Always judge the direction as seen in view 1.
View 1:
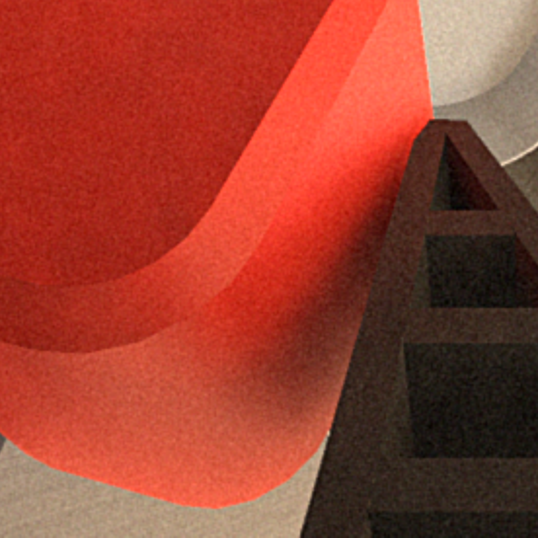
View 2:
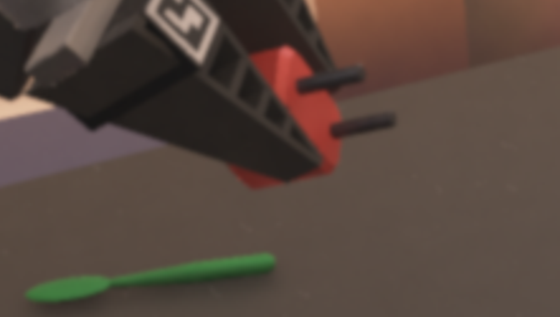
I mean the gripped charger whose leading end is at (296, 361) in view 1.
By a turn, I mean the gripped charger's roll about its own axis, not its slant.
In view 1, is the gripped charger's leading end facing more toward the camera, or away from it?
Away
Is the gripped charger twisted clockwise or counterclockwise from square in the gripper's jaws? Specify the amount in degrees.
14° clockwise
